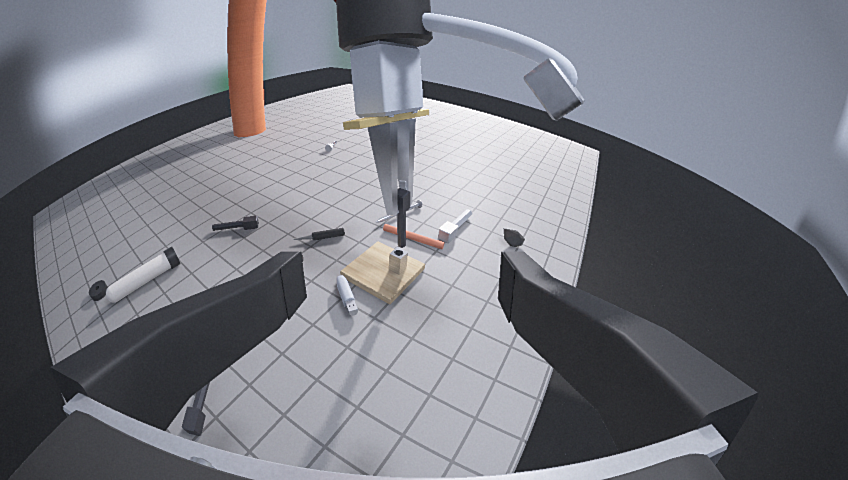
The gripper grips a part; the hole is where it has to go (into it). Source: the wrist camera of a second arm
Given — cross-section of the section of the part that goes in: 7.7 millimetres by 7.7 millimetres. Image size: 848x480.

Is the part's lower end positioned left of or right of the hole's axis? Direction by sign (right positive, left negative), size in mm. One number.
+2.5
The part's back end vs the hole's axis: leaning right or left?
Left
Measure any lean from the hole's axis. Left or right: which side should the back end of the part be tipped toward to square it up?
Right
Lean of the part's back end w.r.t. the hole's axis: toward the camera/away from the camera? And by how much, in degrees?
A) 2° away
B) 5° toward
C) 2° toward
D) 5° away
B
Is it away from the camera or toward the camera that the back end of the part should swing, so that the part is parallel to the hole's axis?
Away
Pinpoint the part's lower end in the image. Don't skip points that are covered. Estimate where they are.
(401, 245)
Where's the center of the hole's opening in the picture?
(398, 252)
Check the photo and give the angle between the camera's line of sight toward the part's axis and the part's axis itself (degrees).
47°
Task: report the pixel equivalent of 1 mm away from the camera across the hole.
0.7
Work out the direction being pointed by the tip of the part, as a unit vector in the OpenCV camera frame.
[-0.04, 0.72, 0.69]
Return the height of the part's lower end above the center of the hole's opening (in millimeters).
7.7 mm
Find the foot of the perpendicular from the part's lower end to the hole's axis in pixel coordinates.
(399, 246)
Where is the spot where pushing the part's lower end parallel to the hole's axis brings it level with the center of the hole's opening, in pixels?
(401, 251)
